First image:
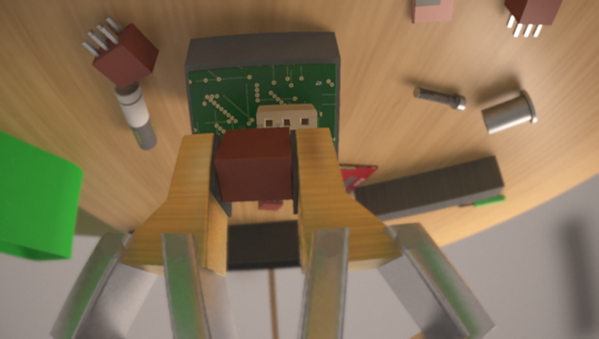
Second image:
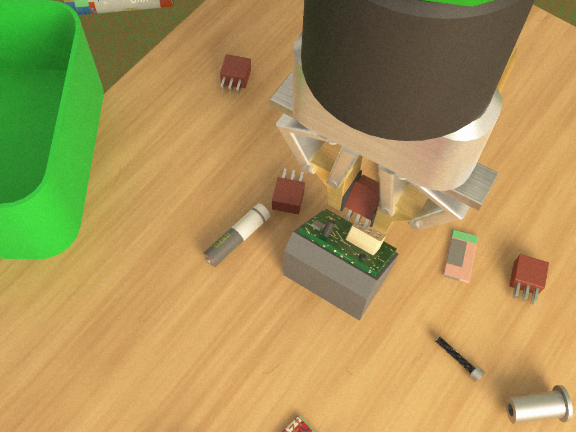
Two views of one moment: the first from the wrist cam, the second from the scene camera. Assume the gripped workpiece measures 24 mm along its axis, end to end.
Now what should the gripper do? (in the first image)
Swing the gripped workpiece's tail end 7° to the near side, pivoting on its tip. Move the gripped workpiece 8 mm right and 1 mm to the near side. Then guide it straight in.
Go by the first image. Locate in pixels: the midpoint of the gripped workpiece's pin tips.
[260, 135]
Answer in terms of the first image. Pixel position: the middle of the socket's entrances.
[287, 131]
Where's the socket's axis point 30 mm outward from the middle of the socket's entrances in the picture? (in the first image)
[294, 176]
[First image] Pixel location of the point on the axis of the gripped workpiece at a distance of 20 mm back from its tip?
[255, 172]
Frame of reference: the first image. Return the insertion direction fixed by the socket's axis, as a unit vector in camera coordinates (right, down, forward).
[-0.08, -0.41, 0.91]
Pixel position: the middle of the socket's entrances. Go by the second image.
[369, 230]
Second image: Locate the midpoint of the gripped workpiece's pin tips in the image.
[356, 222]
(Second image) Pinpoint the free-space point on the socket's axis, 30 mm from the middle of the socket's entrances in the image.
[394, 181]
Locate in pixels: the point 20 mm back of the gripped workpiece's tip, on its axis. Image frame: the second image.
[370, 190]
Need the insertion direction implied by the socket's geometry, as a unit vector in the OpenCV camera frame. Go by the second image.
[-0.37, 0.84, 0.41]
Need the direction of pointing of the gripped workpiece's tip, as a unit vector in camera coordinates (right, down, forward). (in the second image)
[-0.30, 0.81, 0.50]
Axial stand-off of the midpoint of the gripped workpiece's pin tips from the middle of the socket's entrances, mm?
1 mm
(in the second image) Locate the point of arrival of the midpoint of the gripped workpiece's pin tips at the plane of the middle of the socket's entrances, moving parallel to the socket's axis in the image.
[356, 223]
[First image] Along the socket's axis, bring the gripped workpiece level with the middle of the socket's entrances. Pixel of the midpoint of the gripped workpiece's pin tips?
[260, 134]
